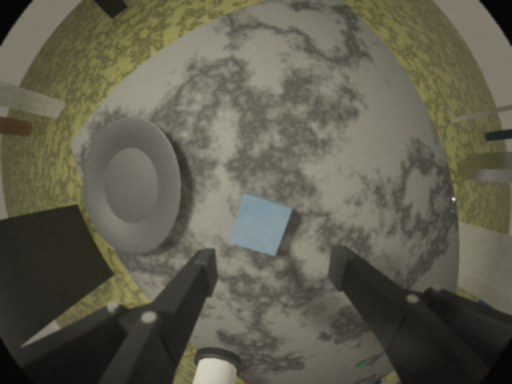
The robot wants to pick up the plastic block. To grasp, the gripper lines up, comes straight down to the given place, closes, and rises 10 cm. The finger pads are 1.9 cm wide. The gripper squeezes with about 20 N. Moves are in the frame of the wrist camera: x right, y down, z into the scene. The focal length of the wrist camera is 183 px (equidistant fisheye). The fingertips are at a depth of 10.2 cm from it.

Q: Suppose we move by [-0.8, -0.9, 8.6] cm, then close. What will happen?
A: It's held firmly, and lifts cleanly.
